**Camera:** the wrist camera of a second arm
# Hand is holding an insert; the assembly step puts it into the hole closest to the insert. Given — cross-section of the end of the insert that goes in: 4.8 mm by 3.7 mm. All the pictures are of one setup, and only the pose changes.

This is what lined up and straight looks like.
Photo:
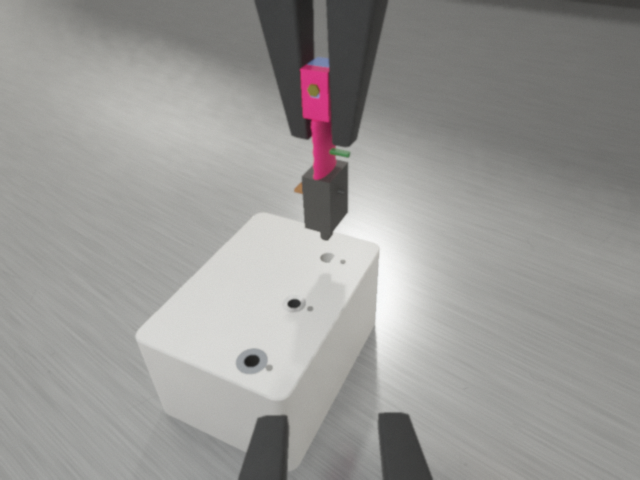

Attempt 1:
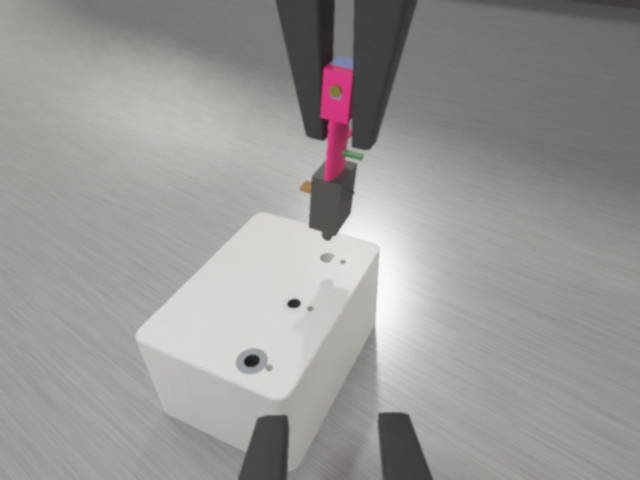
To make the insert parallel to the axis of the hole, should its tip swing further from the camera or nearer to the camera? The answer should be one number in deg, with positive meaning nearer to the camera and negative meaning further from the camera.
+2
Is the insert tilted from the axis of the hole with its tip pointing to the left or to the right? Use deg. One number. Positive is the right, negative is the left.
-5
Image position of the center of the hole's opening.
(327, 257)
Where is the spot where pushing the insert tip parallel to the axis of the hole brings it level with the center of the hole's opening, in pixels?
(329, 260)

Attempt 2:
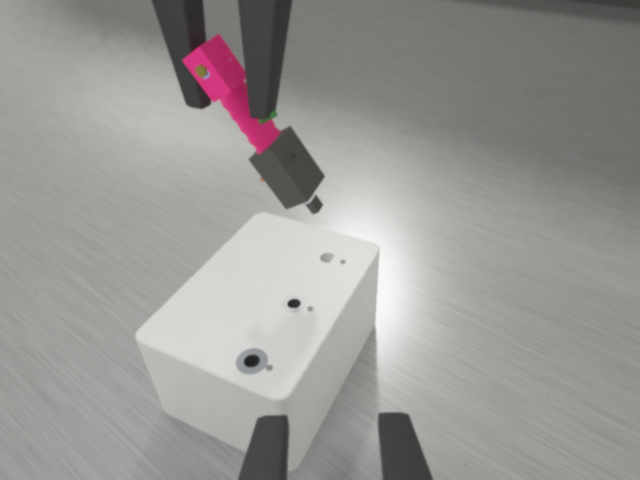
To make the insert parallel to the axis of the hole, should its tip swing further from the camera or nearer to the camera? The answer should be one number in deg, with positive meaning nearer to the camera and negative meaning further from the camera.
-11
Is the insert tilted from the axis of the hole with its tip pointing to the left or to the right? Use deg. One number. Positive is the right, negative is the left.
+31
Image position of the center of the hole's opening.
(327, 257)
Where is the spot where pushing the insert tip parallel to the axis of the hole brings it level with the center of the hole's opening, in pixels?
(320, 263)

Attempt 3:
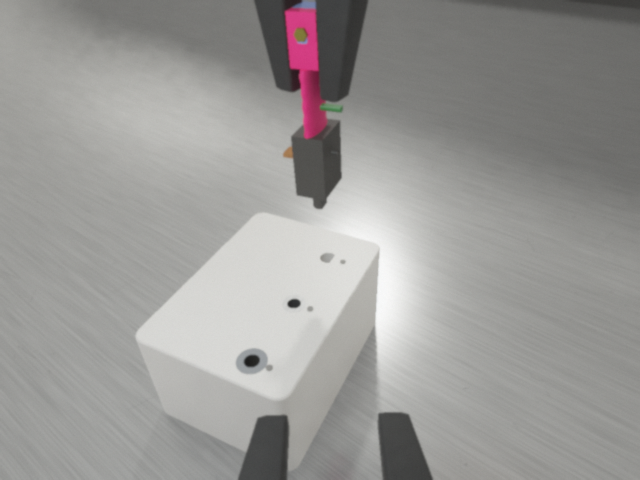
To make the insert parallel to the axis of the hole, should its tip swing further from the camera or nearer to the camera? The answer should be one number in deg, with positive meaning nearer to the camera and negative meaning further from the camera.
-1
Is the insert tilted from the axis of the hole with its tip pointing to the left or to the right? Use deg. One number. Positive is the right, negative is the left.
+1
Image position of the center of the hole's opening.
(327, 257)
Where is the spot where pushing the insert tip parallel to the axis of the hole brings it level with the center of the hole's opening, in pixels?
(322, 263)

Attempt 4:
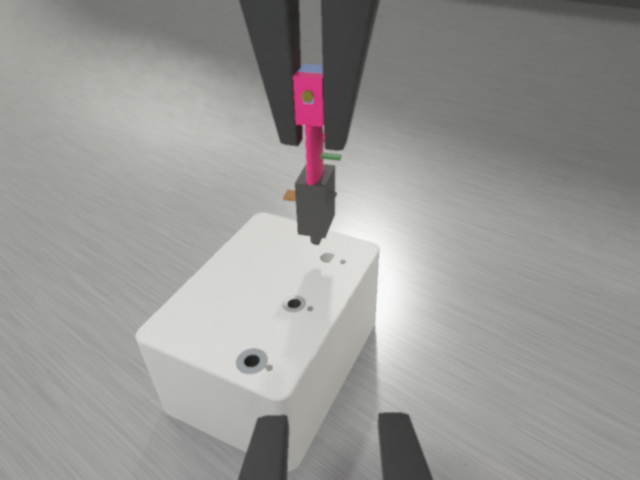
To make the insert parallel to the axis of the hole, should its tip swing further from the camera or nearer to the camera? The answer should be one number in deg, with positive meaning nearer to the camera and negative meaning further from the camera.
-1
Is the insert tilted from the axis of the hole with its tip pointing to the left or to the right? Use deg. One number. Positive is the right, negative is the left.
-1
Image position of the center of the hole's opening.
(327, 257)
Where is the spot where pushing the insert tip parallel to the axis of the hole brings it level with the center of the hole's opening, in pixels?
(318, 257)

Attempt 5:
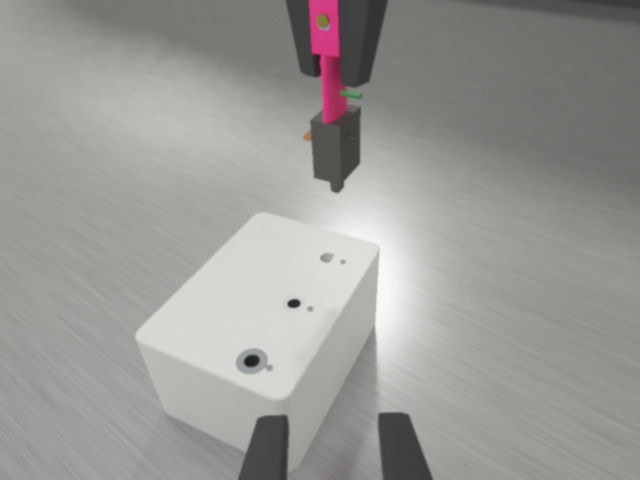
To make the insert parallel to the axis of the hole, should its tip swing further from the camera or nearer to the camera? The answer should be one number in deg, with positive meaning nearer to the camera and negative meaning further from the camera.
+1
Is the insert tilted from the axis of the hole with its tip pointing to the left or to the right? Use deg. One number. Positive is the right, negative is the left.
+1
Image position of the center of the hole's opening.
(327, 257)
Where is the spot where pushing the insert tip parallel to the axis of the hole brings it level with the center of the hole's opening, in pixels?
(338, 251)

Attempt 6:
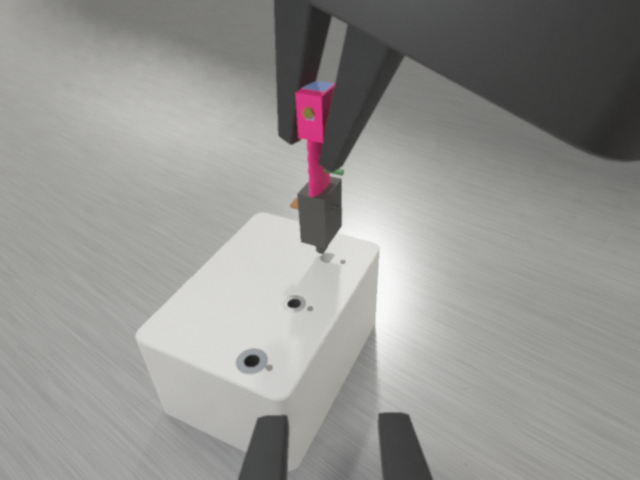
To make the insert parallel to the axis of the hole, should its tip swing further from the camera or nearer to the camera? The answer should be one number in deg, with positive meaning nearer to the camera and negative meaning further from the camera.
0
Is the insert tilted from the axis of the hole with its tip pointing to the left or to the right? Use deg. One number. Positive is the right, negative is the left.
0
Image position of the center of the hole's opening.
(327, 257)
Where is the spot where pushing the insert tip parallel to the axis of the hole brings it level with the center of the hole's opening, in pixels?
(322, 254)
